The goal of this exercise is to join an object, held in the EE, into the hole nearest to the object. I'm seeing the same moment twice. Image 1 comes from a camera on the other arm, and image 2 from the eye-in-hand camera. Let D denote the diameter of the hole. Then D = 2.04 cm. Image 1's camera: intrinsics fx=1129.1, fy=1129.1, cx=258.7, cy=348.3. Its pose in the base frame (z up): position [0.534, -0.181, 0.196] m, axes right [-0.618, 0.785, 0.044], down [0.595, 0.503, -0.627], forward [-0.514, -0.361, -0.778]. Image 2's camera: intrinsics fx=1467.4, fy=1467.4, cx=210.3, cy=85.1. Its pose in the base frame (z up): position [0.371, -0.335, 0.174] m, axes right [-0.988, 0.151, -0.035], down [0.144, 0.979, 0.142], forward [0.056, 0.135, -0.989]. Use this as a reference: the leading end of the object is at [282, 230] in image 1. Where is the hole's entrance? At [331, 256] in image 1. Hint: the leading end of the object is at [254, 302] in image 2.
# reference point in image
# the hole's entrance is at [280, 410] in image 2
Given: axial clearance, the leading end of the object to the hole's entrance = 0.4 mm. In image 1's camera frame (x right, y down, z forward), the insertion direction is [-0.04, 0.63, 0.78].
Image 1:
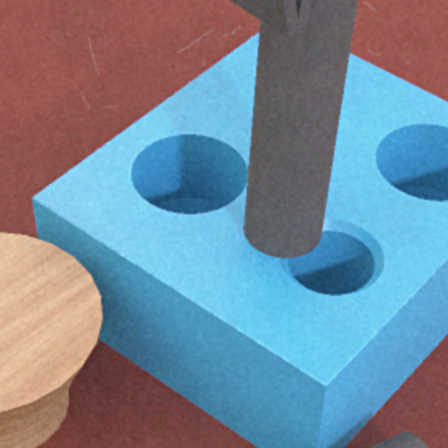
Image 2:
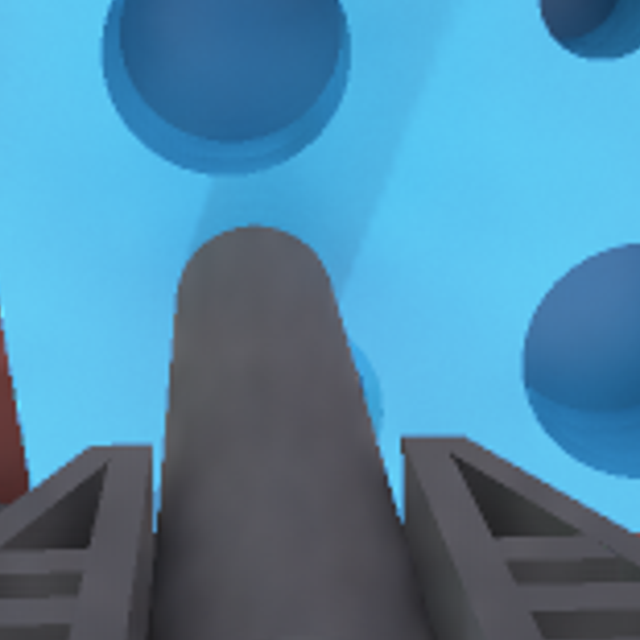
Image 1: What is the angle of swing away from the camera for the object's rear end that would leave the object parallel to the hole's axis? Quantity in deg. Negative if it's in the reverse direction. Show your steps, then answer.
Tip at [282, 230]
50 mm back along its center line: [303, 48]
If it were straight, that would be at [297, 51]
The difference has a component of 4.0 px away from the camera
At about 3.07 px/mm, that's 4.0 / 3.07 = 1.3 mm
Its rear end leans asin(1.3 / 50) = 1° that way, so its tip points toward the camera
Answer: -1

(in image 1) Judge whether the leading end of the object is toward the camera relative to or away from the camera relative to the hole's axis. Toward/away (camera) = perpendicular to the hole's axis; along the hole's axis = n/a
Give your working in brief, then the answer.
Image 1: tip at [282, 230], hole at [331, 256]
Image 2: tip at [254, 302], hole at [280, 410]
Let g be the gap along the axis, d the offset away from image 1's camera, and s the offset to the right in image 1
s ≈ -12.0 mm
In image 1 it looks 4.6 mm out along the axis: 0.69 g + 0.72 d + 0.02 s = 4.6
In image 2 it looks -12.3 mm out along the axis: 0.35 g - 0.59 d + 0.73 s = -12.3
Solving: g = 0.5 mm, d = 6.3 mm
Answer: Away

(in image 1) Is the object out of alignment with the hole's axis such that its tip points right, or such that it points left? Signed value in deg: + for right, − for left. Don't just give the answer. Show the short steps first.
Tip at [282, 230]
50 mm back along its center line: [303, 48]
If it were straight, that would be at [297, 51]
The difference has a component of 5.8 px right
At about 5.03 px/mm, that's 5.8 / 5.03 = 1.2 mm
Its rear end leans asin(1.2 / 50) = 1° that way, so its tip points left
Answer: -1
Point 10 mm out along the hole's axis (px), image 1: [336, 225]
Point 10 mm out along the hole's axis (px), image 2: [281, 443]
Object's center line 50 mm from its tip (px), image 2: [272, 477]
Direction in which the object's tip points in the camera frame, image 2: [0.00, -0.14, 0.99]
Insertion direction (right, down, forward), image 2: [0.03, -0.14, 0.99]
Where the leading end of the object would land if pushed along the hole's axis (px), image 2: [254, 301]
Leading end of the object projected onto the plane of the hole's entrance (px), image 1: [282, 231]

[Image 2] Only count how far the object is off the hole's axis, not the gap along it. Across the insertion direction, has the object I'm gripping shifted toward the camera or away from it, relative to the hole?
It has shifted toward the camera.

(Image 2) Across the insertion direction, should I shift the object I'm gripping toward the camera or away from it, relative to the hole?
I should shift it away from the camera.
